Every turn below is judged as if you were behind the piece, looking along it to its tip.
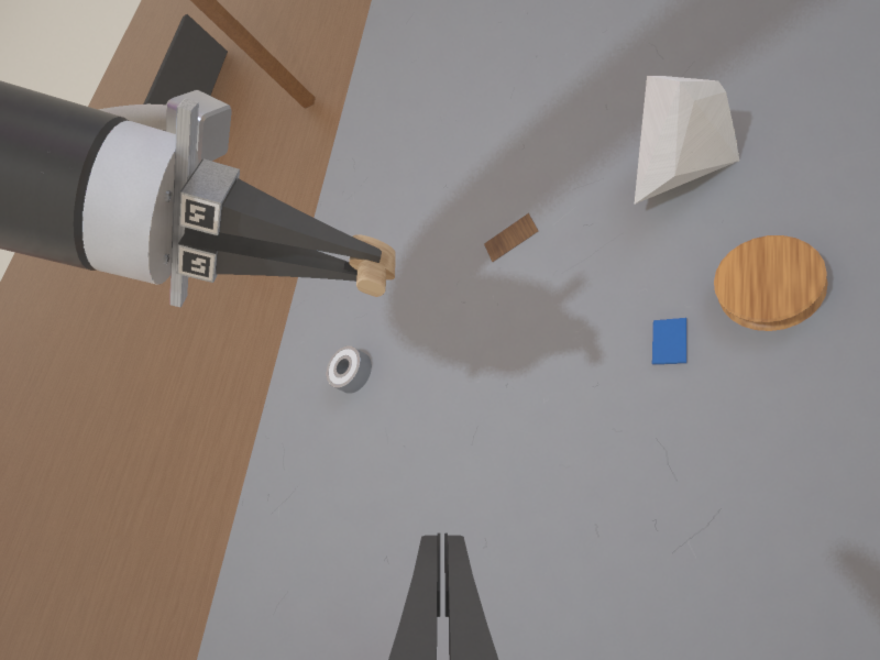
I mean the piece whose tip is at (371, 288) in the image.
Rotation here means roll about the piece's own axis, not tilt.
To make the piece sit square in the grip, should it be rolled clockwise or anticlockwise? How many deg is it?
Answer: 8.8° clockwise

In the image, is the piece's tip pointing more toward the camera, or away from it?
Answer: toward
